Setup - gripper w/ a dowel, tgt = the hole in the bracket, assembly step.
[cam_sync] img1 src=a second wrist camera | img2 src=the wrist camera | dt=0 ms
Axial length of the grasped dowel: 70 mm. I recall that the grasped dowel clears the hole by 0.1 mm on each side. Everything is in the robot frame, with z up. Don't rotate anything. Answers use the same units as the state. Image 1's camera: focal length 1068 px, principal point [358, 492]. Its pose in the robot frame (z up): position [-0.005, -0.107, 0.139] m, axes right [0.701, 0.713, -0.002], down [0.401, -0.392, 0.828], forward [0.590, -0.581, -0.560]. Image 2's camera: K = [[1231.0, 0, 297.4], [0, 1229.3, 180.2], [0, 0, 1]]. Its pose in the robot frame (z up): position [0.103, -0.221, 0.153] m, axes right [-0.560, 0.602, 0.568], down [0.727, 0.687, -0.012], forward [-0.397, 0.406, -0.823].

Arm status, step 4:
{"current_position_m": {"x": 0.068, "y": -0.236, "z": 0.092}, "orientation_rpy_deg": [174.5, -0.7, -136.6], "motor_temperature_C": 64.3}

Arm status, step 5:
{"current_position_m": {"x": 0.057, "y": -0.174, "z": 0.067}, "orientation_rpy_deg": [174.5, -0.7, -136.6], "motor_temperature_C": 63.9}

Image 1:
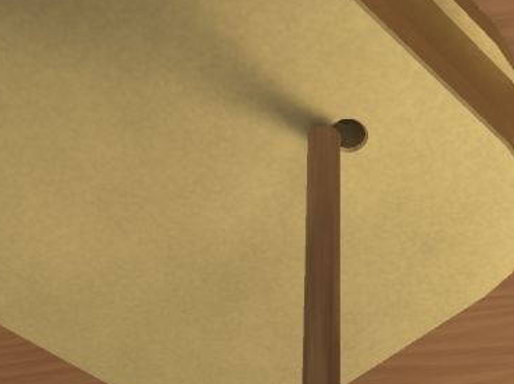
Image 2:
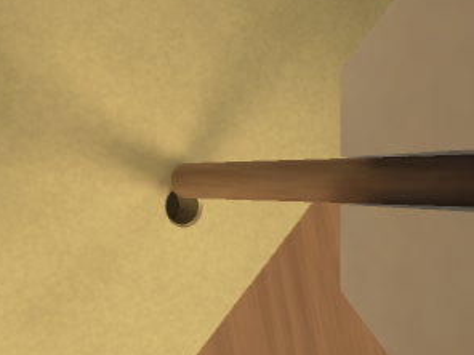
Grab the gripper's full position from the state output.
{"x": 0.057, "y": -0.174, "z": 0.067}
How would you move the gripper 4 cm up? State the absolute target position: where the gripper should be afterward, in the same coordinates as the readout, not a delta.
{"x": 0.057, "y": -0.174, "z": 0.107}
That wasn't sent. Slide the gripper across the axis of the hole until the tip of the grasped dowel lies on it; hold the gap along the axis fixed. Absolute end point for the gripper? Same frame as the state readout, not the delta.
{"x": 0.059, "y": -0.172, "z": 0.067}
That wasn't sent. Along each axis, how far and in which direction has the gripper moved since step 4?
{"x": -0.011, "y": 0.062, "z": -0.025}
